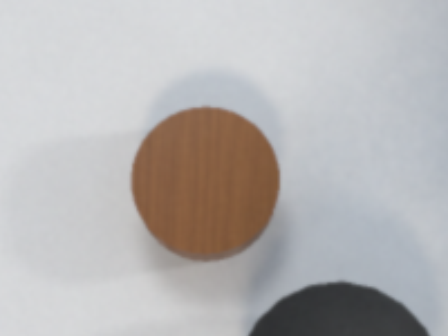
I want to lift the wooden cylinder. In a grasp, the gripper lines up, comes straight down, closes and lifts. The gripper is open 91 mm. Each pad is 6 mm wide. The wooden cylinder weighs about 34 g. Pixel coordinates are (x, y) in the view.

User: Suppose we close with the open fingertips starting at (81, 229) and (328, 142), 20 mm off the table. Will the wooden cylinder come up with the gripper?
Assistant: Yes.
